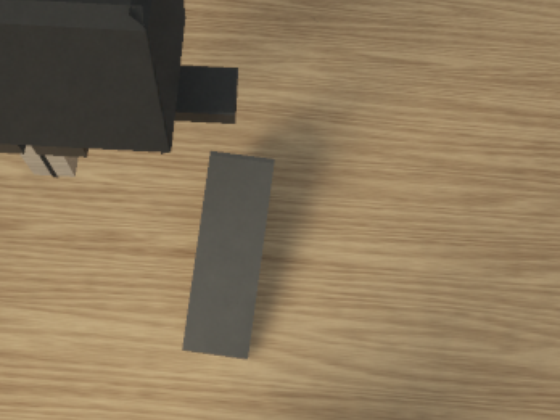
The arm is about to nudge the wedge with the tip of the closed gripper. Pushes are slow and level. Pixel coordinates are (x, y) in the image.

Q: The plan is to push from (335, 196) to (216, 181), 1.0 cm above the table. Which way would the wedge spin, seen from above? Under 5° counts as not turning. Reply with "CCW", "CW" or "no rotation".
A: CCW
